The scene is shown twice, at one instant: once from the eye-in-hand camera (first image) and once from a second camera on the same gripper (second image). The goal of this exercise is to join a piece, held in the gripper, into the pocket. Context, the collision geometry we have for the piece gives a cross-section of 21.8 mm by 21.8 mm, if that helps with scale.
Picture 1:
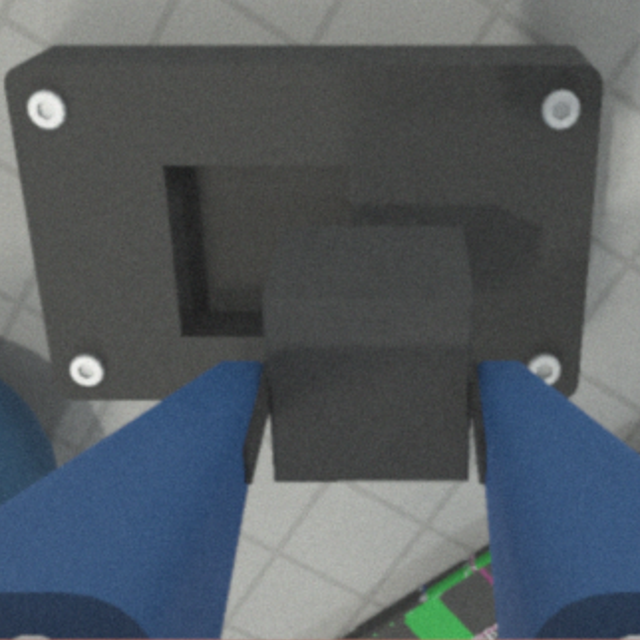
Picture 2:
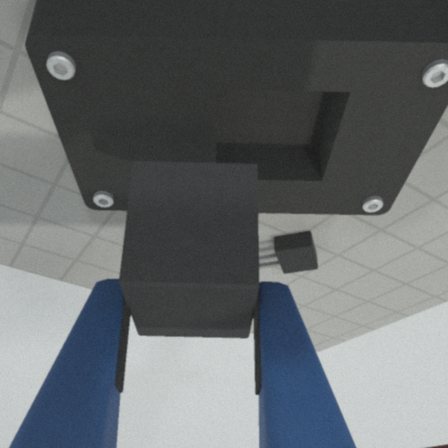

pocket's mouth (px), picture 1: (262, 254)
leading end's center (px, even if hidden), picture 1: (374, 308)
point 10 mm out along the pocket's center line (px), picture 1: (253, 279)
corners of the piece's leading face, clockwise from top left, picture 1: (288, 229), (457, 229), (454, 381), (296, 382)
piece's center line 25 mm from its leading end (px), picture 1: (369, 396)
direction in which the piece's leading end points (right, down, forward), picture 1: [-0.01, -0.46, 0.89]
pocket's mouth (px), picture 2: (275, 140)
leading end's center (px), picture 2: (196, 199)
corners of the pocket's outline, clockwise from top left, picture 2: (217, 89), (350, 92), (322, 181), (215, 179)
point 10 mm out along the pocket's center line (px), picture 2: (277, 177)
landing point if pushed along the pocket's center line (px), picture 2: (199, 134)
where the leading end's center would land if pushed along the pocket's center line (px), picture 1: (377, 263)

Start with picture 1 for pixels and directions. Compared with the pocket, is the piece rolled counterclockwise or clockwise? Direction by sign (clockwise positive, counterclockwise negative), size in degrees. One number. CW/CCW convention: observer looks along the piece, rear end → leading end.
0
